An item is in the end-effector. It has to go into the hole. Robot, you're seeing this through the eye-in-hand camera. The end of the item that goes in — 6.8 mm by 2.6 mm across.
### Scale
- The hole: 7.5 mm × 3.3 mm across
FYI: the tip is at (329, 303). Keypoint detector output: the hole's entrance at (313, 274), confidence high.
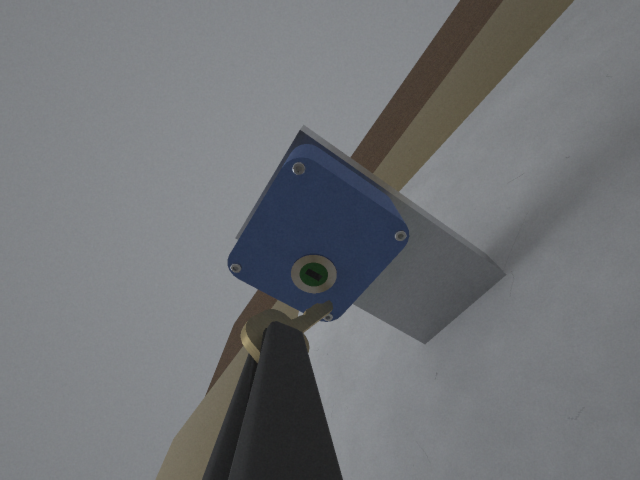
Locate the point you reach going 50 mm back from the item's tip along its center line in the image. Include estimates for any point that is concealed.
(259, 351)

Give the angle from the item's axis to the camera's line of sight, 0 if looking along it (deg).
31 degrees

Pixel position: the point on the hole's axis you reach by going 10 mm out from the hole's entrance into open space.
(312, 288)

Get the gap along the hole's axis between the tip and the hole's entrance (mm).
2 mm

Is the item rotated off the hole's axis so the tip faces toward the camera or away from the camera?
Away

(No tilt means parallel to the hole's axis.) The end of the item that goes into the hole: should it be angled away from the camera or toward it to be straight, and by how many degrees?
Toward the camera, 20°

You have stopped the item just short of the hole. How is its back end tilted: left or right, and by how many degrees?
Left, 27°

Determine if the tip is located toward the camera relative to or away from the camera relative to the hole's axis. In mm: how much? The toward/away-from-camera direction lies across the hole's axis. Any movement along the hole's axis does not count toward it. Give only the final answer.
Away, 14 mm

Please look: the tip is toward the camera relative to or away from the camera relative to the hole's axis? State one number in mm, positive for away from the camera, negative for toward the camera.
14
